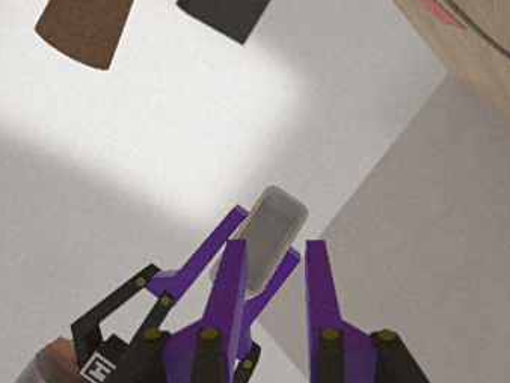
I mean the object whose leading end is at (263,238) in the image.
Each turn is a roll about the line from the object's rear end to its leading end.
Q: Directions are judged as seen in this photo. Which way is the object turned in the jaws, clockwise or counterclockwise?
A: counterclockwise
